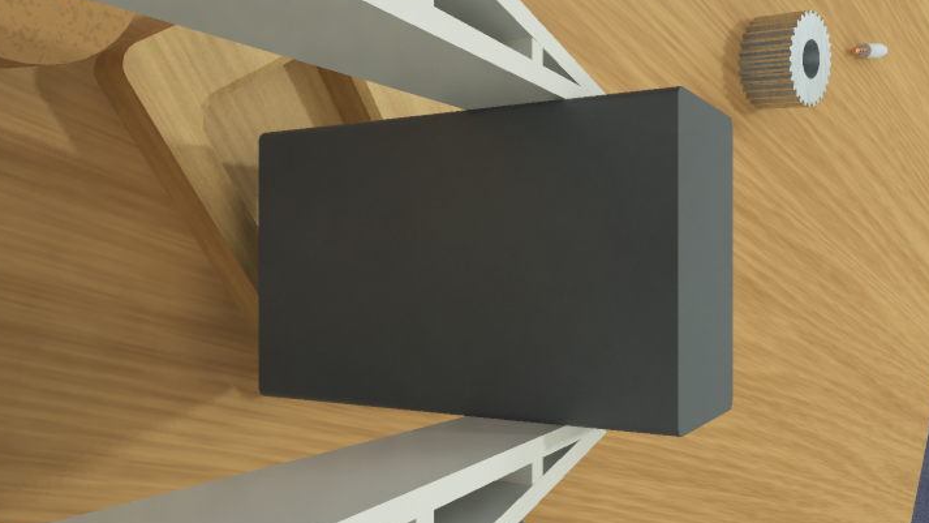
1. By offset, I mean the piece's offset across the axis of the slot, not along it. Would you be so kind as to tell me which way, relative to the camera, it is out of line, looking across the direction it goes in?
Toward the camera
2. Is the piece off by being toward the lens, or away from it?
Toward the lens, 11.3 mm.
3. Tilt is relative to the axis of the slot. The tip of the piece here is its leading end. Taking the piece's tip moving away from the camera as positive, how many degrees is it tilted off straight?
-15°
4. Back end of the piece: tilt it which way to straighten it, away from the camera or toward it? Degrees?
Toward the camera, 15°
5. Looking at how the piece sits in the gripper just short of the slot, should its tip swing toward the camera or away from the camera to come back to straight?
Its tip should swing 15° away from the camera.
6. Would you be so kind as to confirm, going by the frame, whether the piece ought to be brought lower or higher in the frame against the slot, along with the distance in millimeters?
Higher, 16.7 mm
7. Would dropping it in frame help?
No
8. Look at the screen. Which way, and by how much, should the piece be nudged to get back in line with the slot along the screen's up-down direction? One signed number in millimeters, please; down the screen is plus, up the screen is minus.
-16.7 mm
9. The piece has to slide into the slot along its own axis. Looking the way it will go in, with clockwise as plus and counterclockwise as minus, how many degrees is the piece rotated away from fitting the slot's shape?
+35°
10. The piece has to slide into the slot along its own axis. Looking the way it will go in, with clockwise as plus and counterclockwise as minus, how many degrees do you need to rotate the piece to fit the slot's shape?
-35°
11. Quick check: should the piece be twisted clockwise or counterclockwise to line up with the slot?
counterclockwise
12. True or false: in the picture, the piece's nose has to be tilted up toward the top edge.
True
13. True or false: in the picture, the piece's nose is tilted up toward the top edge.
False
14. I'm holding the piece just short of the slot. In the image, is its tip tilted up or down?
Down
